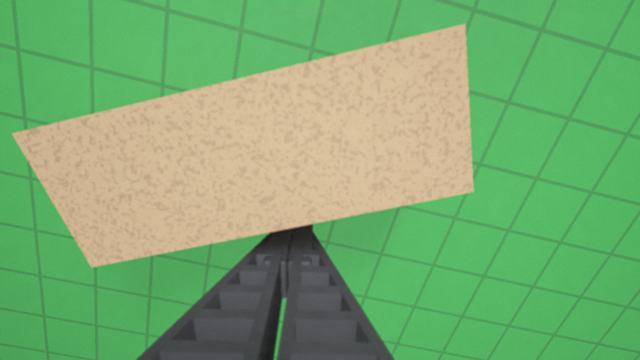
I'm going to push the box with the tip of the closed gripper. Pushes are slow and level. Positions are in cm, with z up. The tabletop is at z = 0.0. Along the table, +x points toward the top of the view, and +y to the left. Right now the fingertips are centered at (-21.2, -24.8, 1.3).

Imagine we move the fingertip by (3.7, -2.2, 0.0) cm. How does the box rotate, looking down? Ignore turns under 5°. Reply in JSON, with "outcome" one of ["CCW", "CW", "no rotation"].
{"outcome": "CCW"}

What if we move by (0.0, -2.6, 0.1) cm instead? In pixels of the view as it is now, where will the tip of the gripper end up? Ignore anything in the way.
(355, 238)

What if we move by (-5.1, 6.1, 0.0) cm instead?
(170, 329)

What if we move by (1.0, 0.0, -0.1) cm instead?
(293, 214)
